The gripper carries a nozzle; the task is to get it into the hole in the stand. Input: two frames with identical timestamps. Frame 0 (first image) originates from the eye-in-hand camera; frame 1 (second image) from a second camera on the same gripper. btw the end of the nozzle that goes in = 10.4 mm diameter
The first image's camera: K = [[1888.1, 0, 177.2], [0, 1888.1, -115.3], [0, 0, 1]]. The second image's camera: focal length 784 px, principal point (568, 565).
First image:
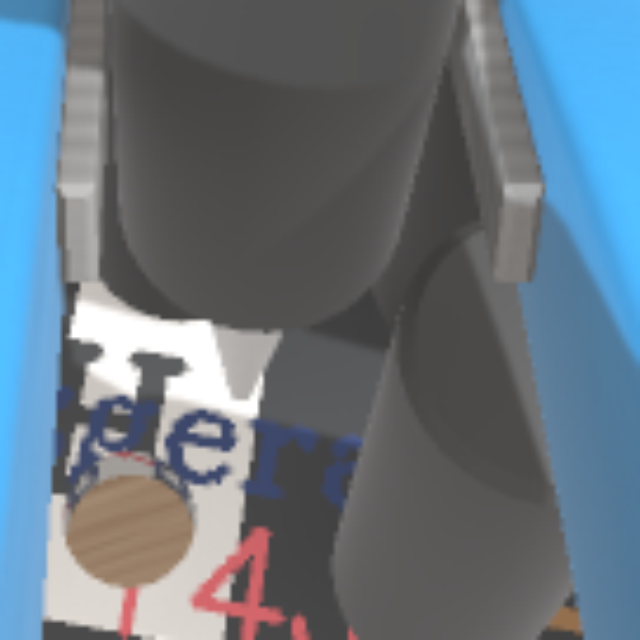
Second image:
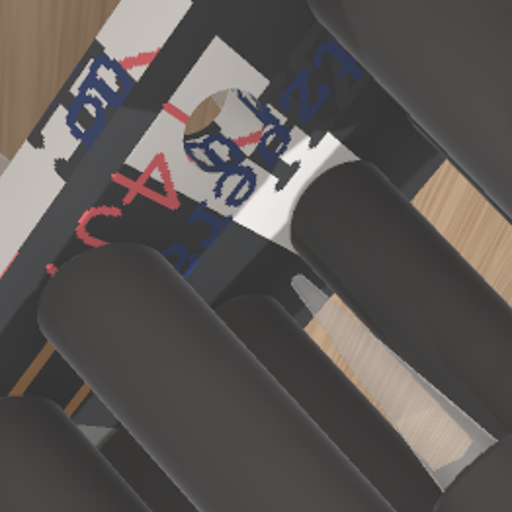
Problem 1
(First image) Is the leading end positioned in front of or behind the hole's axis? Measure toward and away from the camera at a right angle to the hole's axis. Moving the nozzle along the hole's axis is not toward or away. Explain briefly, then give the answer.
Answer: The first image: leading end at (241, 388), hole at (129, 518)
The second image: leading end at (297, 280), hole at (224, 132)
Let g be the gap along the axis, d the offset away from the first image's camera, and s the offset to the right in the first image
s ≈ 9.2 mm
In the first image it looks 9.3 mm out along the axis: 0.25 g + 0.96 d - 0.1 s = 9.3
In the second image it looks 17.4 mm out along the axis: 0.77 g + 0.61 d + 0.2 s = 17.4
Solving: g = 14.8 mm, d = 6.8 mm
Answer: Behind
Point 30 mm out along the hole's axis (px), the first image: (121, 410)
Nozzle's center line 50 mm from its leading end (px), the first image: (269, 114)
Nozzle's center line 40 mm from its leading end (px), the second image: (493, 491)
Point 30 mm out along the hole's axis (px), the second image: (381, 298)
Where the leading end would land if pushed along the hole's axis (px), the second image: (227, 205)
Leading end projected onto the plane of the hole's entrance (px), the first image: (235, 443)
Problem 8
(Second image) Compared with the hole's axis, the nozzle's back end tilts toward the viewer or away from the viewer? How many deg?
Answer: 0 degrees
